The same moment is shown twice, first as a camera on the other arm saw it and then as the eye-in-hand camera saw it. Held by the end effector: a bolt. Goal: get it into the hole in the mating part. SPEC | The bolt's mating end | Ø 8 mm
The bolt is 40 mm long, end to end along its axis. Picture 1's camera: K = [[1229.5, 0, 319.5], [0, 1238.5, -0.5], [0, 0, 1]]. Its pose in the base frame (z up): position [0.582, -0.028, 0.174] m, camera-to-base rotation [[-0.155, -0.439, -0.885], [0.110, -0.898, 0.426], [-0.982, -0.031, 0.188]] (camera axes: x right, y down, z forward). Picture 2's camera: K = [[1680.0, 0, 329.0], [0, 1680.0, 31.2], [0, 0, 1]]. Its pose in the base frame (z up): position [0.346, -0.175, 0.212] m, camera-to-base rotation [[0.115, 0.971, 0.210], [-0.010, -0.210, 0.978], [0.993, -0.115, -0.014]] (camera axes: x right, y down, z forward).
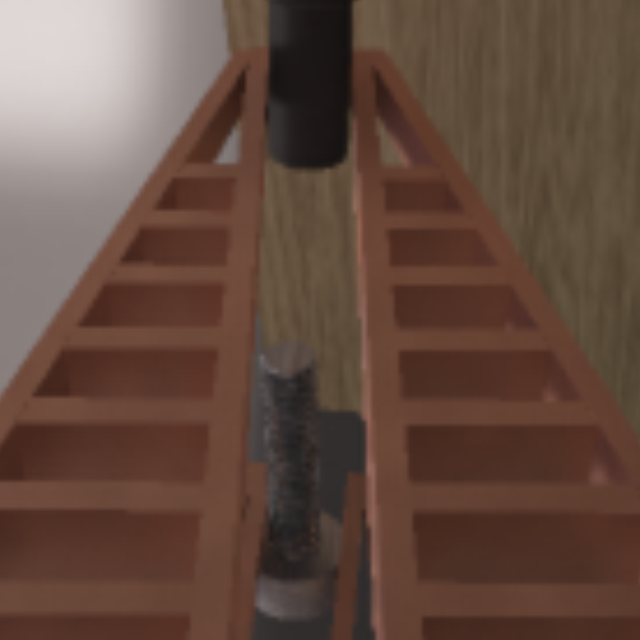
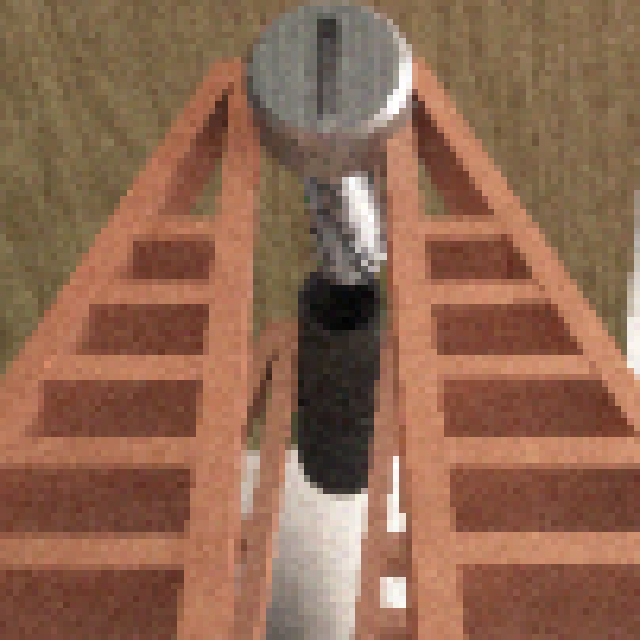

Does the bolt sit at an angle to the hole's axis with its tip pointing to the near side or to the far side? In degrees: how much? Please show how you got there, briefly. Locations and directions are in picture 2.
Tip at [350, 252]
30 mm back along its center line: [333, 118]
If it were straight, that would be at [348, 102]
The difference has a component of 15.9 px to the near side
At about 8.88 px/mm, that's 15.9 / 8.88 = 1.8 mm
Its rear end leans asin(1.8 / 30) = 3° that way, so its tip points to the far side
Answer: far side, 3 degrees
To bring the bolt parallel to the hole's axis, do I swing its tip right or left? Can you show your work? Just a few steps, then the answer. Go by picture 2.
Tip at [350, 252]
30 mm back along its center line: [333, 118]
If it were straight, that would be at [348, 102]
The difference has a component of 15.0 px left
At about 10.56 px/mm, that's 15.0 / 10.56 = 1.4 mm
Its rear end leans asin(1.4 / 30) = 3° that way, so its tip points right
Answer: left
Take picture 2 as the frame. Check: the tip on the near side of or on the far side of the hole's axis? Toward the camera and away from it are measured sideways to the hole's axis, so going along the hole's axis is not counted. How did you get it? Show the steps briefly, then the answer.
Picture 2: tip at [350, 252], hole at [340, 301]
Picture 1: tip at [289, 355], hole at [308, 150]
Let g be the gap along the axis, d the offset away from picture 2's camera, and s the offset to the right in picture 2
s ≈ 1.3 mm
In picture 2 it looks 5.3 mm out along the axis: 0.45 g + 0.9 d - 0.01 s = 5.3
In picture 1 it looks 28.5 mm out along the axis: 0.87 g - 0.48 d - 0.06 s = 28.5
Solving: g = 28.3 mm, d = -8.2 mm
Answer: near side
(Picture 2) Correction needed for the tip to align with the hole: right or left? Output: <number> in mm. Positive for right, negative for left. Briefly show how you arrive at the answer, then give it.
Tip at [350, 252], hole at [340, 301]
Gap along the axis ≈ 28.2 mm
Pushed straight in, it lands at [352, 360]
Its miss has a component of 10.1 px right
Scale that way ≈ 8.03 px/mm
Offset = 10.1 / 8.03 = 1.3 mm
Answer: -1.3
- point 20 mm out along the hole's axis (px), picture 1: [306, 273]
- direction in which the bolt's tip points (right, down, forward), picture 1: [-0.02, -0.95, -0.32]
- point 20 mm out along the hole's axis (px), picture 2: [338, 223]
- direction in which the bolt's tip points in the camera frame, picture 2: [0.06, 0.53, 0.85]
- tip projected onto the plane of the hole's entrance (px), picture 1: [291, 179]
